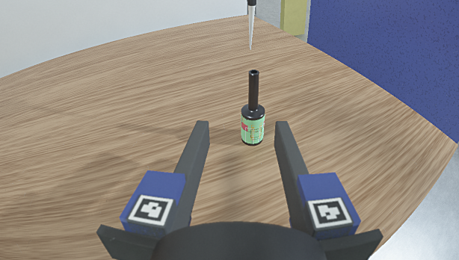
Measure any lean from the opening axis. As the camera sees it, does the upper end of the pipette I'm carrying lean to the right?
Yes
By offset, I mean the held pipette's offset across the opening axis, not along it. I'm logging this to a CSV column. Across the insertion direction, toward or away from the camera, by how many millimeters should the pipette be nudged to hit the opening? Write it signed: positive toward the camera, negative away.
6
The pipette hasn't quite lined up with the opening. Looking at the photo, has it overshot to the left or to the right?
It has overshot to the left.
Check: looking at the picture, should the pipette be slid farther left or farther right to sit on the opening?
Farther right
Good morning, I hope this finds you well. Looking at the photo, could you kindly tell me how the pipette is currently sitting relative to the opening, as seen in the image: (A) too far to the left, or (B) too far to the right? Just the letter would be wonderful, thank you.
A
